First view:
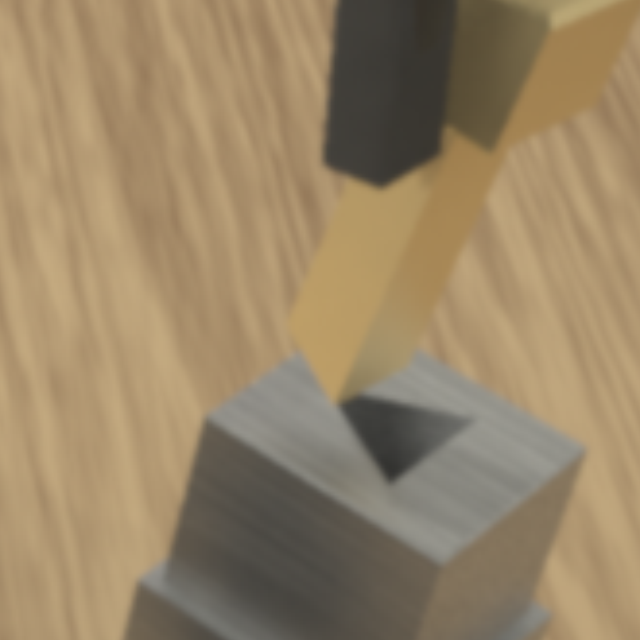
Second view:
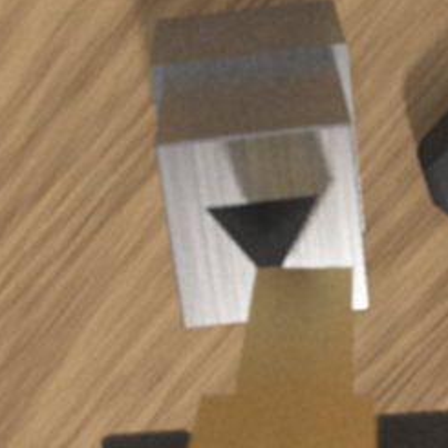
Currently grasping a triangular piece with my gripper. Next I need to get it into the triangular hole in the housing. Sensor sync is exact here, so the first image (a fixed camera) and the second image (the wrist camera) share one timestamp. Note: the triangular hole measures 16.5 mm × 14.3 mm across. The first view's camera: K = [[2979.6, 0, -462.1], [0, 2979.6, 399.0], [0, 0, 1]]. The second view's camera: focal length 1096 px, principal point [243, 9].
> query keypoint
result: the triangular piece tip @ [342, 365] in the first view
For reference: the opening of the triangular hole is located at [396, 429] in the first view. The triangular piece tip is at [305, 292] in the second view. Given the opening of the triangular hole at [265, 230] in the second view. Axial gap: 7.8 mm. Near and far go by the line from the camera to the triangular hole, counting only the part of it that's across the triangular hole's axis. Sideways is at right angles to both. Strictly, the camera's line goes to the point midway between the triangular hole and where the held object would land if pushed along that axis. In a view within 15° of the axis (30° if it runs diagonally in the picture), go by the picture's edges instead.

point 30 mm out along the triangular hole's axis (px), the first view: [466, 204]
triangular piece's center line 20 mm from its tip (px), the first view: [410, 214]
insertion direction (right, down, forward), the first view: [-0.05, 0.76, 0.65]
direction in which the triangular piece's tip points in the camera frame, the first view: [-0.17, 0.76, 0.63]
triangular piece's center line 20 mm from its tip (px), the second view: [299, 378]
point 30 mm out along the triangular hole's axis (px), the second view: [274, 363]
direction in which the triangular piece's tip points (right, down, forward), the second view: [0.10, -0.27, 0.96]
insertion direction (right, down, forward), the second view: [-0.02, -0.33, 0.94]
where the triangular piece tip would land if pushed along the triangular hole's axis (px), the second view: [302, 261]
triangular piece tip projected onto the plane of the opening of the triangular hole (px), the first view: [326, 421]
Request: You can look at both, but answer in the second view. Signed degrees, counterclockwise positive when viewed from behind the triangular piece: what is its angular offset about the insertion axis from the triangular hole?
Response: -3
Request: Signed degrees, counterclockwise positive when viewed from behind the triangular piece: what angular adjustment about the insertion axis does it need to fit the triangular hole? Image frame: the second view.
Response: +3
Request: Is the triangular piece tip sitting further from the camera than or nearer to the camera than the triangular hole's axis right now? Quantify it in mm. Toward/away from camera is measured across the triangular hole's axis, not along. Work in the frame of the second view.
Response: 6 mm further
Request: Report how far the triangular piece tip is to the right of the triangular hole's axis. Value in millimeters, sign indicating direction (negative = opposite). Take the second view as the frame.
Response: 5
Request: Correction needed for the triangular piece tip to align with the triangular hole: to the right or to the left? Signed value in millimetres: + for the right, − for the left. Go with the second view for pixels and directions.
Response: -5
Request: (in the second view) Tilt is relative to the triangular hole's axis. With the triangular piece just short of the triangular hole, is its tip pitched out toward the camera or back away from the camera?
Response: Back away from the camera
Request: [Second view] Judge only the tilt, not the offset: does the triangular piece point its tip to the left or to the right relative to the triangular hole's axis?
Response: right
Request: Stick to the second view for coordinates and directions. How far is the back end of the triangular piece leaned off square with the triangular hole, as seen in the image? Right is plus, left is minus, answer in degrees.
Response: -6°
